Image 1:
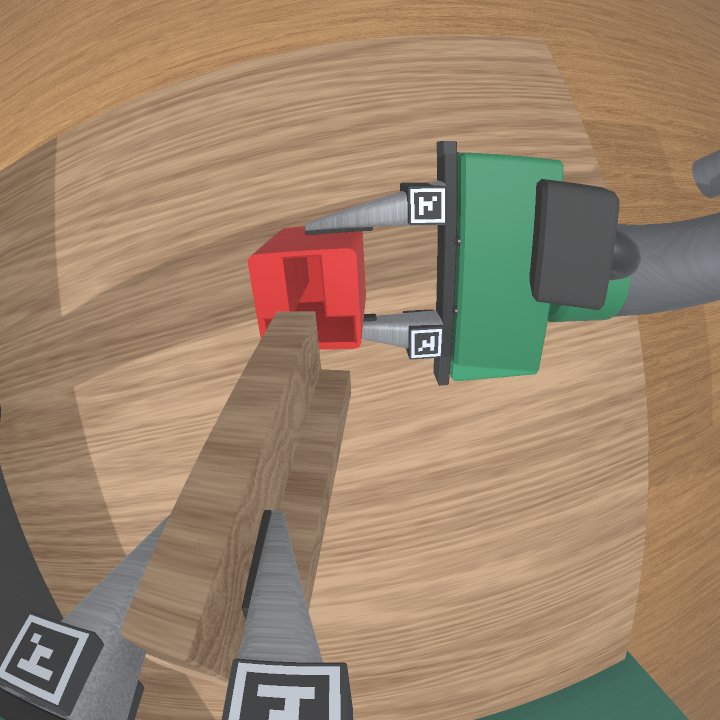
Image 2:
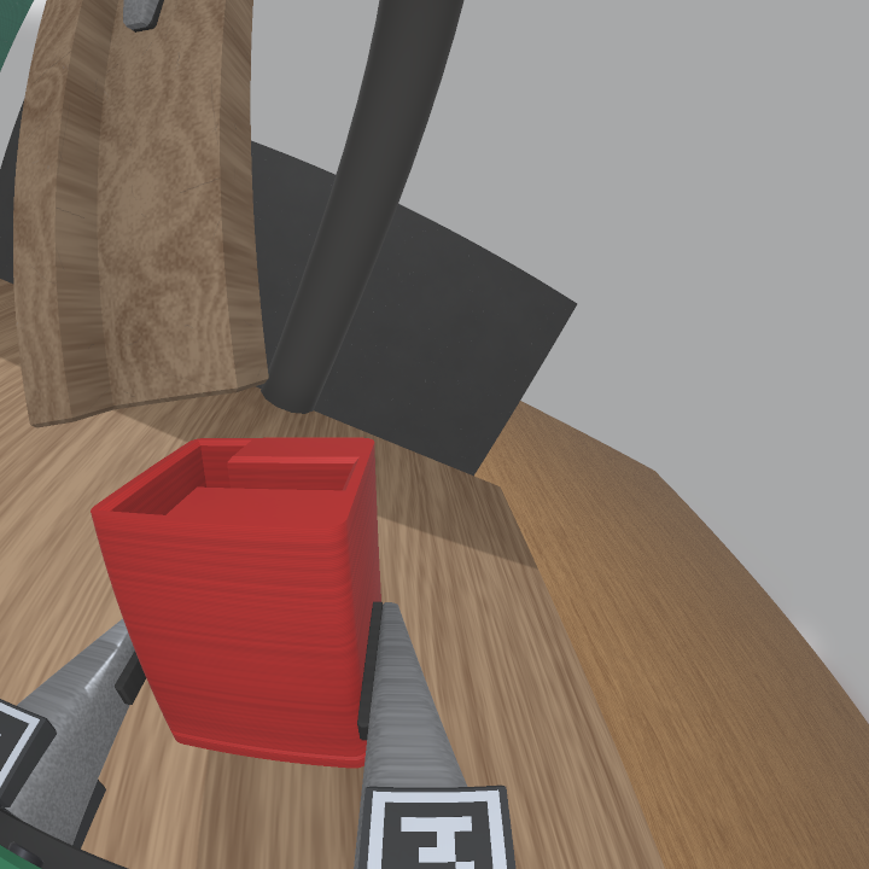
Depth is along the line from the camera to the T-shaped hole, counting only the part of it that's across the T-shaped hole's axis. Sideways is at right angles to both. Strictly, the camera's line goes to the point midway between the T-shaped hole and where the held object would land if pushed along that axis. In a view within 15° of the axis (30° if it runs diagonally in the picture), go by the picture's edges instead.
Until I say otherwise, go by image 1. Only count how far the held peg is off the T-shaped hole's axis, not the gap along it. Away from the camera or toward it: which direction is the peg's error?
Away from the camera.
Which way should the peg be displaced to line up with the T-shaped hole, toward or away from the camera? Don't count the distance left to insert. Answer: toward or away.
toward
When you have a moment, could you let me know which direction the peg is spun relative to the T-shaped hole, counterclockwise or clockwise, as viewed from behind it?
Clockwise
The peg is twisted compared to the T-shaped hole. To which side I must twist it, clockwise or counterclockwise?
Counterclockwise
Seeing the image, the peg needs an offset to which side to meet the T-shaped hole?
The left
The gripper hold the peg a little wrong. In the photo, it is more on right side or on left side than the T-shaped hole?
Right side
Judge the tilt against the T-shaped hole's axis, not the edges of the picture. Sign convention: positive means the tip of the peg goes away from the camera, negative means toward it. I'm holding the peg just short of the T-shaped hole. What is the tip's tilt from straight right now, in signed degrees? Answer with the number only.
-6
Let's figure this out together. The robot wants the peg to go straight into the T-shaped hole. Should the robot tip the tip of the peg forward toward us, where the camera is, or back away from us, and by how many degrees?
Back away from us, 6 degrees.
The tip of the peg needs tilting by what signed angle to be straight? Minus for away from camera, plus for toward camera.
-6°
